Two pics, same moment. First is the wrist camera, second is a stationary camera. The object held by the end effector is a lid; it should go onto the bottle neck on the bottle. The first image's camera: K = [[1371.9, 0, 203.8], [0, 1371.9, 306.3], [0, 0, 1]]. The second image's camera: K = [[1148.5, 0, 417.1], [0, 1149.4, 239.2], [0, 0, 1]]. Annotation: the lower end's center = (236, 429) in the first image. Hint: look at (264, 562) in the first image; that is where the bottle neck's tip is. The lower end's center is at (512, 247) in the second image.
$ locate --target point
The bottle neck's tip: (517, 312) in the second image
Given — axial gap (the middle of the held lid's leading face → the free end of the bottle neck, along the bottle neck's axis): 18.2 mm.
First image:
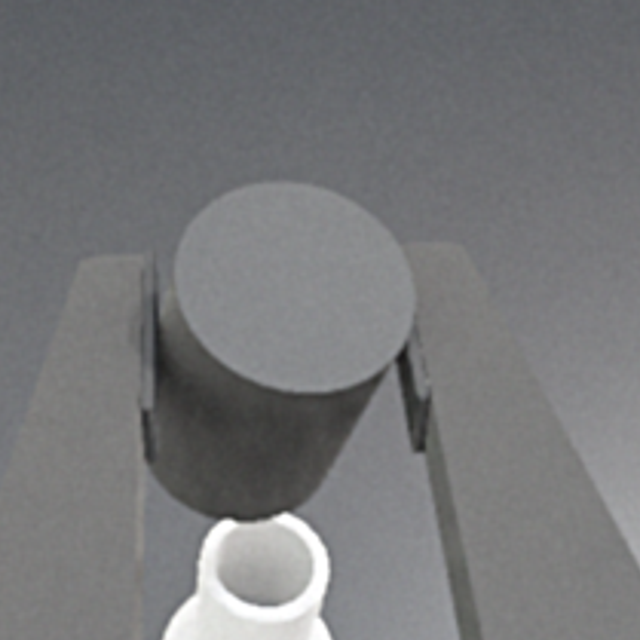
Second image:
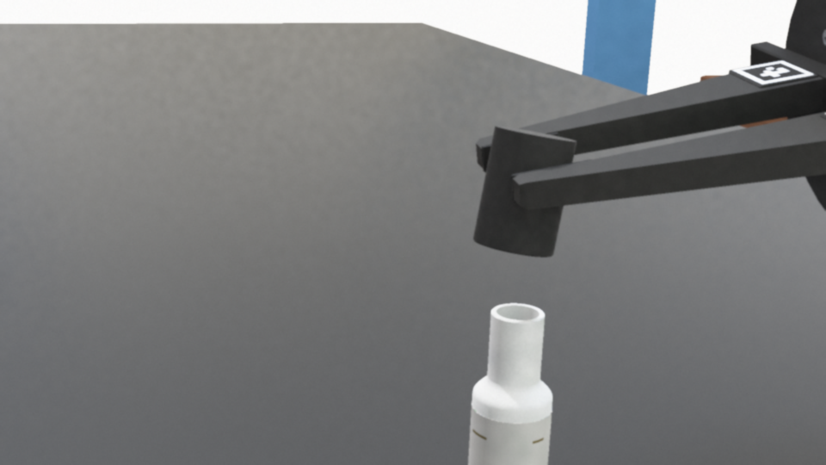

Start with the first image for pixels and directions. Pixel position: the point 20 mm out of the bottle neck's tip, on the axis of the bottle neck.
(283, 454)

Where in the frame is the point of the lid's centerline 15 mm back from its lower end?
(266, 356)

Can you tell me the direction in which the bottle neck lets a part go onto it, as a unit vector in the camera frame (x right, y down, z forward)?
[-0.05, 0.65, 0.76]

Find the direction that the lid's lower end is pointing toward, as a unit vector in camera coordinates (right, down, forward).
[-0.15, 0.50, 0.85]

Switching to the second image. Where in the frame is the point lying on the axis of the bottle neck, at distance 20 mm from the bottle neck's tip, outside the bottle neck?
(523, 234)

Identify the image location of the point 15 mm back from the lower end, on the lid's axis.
(525, 185)

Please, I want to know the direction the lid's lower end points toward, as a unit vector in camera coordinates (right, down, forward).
[-0.18, 0.97, 0.15]

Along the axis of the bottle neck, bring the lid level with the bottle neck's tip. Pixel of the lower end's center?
(508, 319)

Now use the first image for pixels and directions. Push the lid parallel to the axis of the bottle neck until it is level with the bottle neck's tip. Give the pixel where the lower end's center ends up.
(224, 529)

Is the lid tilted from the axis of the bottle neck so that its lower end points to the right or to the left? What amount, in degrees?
7° left

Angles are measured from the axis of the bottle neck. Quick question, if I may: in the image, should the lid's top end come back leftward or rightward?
It should come back 7° leftward.

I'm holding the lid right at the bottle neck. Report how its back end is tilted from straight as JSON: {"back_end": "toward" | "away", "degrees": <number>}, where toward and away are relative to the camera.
{"back_end": "toward", "degrees": 9}

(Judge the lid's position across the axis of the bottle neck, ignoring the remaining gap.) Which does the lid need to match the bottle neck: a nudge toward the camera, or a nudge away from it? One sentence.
It needs a nudge toward the camera.

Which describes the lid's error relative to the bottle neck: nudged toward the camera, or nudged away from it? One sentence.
It's nudged away from the camera.

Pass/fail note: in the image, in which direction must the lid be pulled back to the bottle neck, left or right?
Right

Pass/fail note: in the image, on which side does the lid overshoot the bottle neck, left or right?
Left

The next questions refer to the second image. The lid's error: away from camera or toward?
Toward the camera.

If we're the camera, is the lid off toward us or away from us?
toward us
